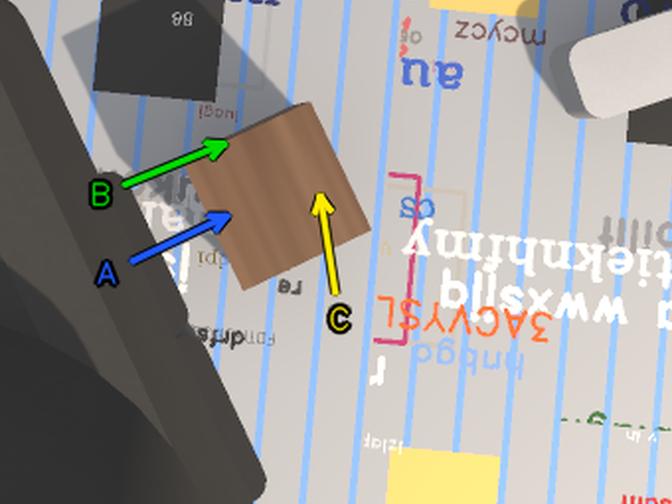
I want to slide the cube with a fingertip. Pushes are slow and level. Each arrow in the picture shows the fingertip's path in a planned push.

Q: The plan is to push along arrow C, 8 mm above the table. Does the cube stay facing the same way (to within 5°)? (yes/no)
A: no
